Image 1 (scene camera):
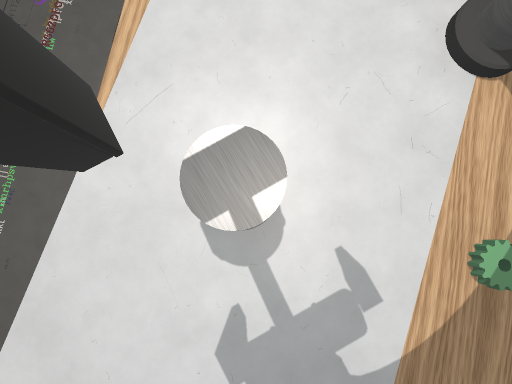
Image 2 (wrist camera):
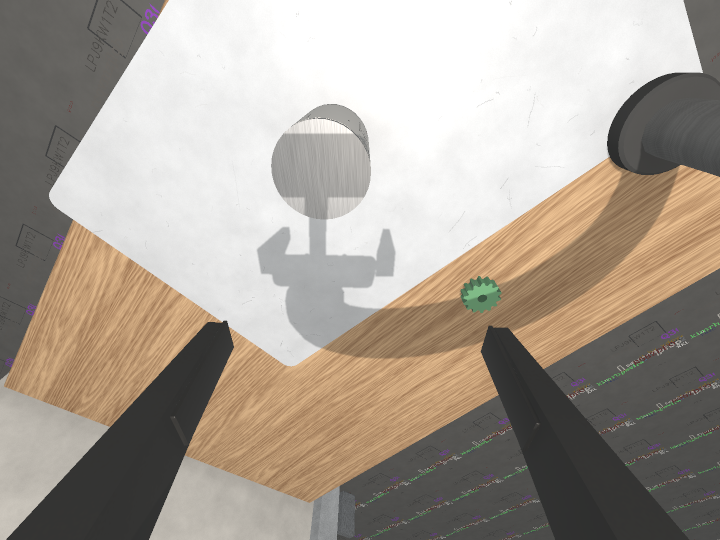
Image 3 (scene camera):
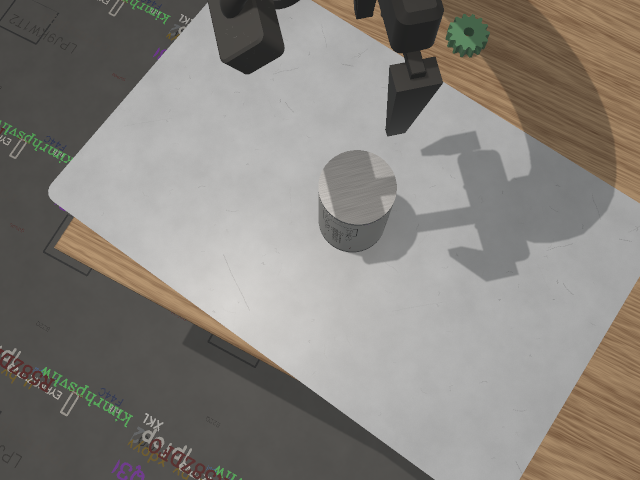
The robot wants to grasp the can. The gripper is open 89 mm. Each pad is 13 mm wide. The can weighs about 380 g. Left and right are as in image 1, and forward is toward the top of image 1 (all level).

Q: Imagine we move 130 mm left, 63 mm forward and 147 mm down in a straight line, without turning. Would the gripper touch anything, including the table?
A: No.
